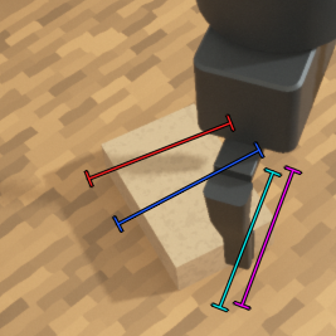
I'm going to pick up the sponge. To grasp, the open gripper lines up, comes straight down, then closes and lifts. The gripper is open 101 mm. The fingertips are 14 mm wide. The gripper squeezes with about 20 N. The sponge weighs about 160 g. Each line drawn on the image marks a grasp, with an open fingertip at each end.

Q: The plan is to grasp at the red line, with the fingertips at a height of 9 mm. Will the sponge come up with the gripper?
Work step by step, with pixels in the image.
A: Open fingertips: [88, 178] and [230, 122]
Way in: clear.
The fingers overlap it by 20 mm from their tips.
Width at the pads: 66 mm
Once gripped, the pads press on it head-on.
Weight: about 160 g
Center of mass: [186, 193], 42 mm horizontally from the middle of where it's gripped
The pads can hold that.
Answer: Yes.
